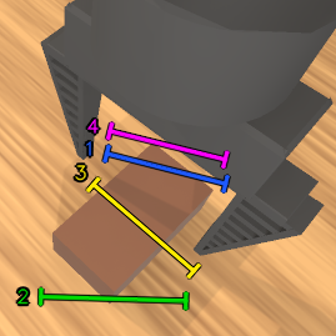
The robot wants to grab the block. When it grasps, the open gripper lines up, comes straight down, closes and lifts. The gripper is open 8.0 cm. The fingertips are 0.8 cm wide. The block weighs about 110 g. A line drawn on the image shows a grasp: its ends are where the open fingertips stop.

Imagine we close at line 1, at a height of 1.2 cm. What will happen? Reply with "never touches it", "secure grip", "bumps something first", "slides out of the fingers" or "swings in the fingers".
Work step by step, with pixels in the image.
Open fingertips: (106, 153) and (225, 183)
Way in: clear.
The fingers overlap it by 1.5 cm from their tips.
They meet a corner or a slope.
That's too steep for friction to hold.
Answer: slides out of the fingers
